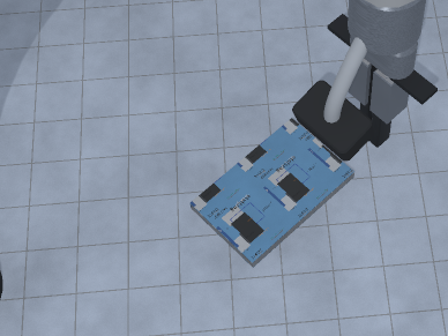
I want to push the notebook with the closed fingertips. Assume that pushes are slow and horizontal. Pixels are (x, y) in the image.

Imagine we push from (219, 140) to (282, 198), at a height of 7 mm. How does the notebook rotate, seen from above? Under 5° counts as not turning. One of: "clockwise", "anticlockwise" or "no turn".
no turn
